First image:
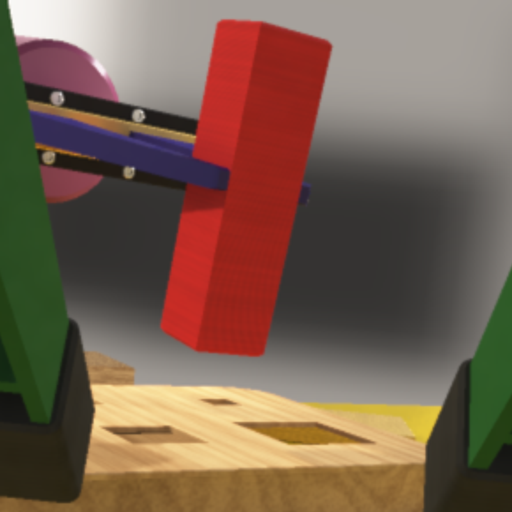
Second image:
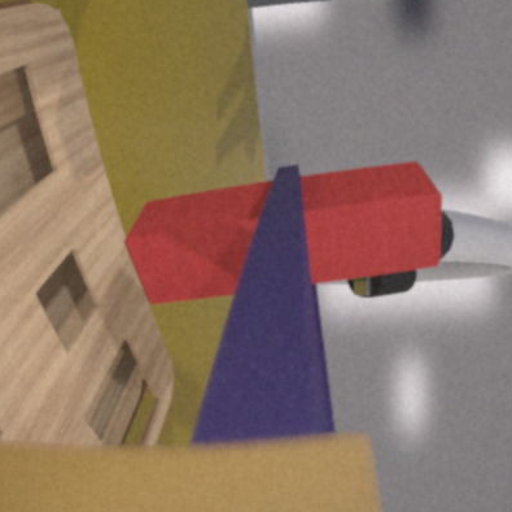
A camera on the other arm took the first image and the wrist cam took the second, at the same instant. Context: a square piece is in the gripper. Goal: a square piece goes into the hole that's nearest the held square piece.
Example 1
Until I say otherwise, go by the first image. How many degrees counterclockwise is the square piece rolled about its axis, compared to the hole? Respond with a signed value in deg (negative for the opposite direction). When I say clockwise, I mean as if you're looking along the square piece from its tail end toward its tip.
0.0
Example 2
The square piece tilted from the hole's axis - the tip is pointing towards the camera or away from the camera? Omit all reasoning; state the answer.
Away
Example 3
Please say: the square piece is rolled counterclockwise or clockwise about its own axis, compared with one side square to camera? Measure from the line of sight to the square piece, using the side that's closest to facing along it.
Counterclockwise
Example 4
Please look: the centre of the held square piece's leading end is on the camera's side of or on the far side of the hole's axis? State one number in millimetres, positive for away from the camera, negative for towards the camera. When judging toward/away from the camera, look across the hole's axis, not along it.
-2.8
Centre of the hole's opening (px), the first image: x=153, y=434
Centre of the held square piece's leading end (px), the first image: x=210, y=344
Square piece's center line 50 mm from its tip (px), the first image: x=243, y=182
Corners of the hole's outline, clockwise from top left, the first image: x=97, y=426, x=170, y=425, x=209, y=442, x=133, y=444
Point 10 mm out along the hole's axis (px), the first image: x=155, y=404
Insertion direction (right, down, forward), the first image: [-0.10, 0.96, 0.27]
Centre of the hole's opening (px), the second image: x=70, y=300
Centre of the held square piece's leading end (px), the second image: x=145, y=252
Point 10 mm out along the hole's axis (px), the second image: x=92, y=300
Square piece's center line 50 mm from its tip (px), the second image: x=296, y=229
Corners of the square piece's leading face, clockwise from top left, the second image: x=143, y=206, x=162, y=261, x=147, y=299, x=123, y=240
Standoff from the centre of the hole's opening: 31.0 mm
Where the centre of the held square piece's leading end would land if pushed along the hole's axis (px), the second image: x=71, y=254
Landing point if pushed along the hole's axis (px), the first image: x=201, y=440
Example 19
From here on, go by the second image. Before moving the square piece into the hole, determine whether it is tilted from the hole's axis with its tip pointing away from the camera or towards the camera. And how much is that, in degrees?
Towards, 4.7 degrees
